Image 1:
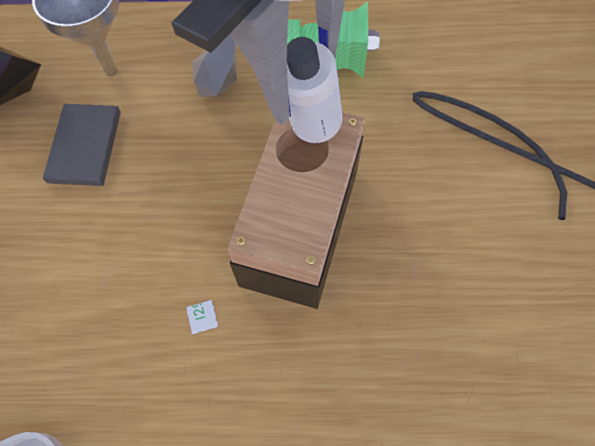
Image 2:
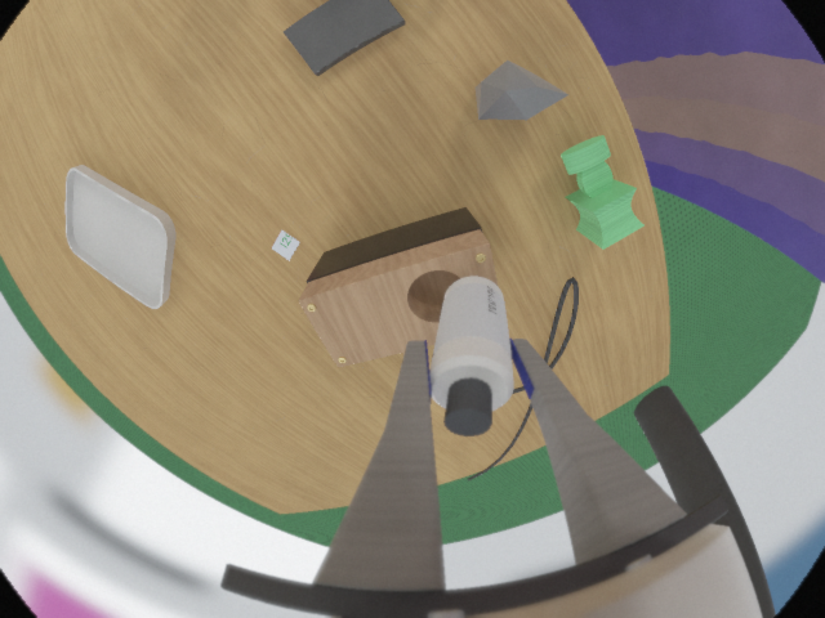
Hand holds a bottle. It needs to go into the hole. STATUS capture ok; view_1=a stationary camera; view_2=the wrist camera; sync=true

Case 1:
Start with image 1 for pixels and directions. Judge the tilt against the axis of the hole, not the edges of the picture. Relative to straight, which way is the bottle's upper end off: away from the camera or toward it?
Its upper end is off toward the camera.

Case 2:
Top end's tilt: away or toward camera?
toward

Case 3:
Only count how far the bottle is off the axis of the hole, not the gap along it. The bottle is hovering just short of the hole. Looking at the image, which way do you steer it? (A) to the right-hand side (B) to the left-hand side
B

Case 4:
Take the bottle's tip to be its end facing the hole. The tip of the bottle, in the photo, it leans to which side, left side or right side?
right

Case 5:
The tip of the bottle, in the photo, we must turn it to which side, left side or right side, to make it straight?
left

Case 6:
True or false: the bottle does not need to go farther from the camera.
True

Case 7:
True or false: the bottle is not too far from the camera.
False
